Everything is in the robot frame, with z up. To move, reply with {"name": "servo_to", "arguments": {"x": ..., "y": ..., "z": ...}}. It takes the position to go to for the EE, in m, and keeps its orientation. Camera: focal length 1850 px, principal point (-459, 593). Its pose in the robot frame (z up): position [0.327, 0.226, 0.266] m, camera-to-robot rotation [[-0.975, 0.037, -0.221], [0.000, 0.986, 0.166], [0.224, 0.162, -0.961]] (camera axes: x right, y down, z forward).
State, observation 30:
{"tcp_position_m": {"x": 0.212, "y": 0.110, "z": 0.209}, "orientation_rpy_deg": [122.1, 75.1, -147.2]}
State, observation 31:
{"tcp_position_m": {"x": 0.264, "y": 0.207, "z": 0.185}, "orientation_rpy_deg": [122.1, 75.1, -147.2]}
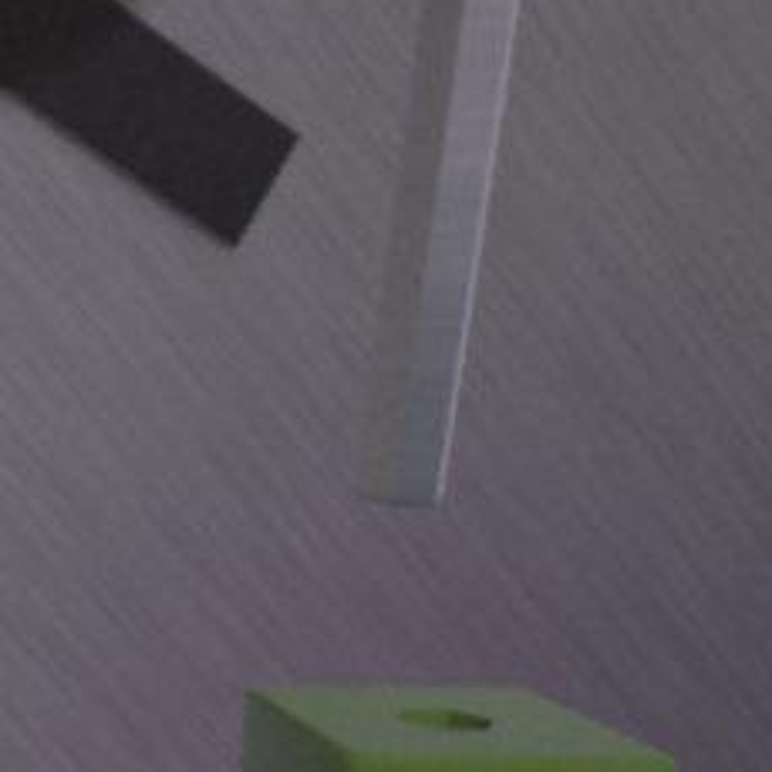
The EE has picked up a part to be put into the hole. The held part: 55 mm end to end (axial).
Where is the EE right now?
{"x": 0.264, "y": 0.207, "z": 0.185}
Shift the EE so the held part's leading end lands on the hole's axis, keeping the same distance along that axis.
{"name": "servo_to", "arguments": {"x": 0.261, "y": 0.207, "z": 0.186}}
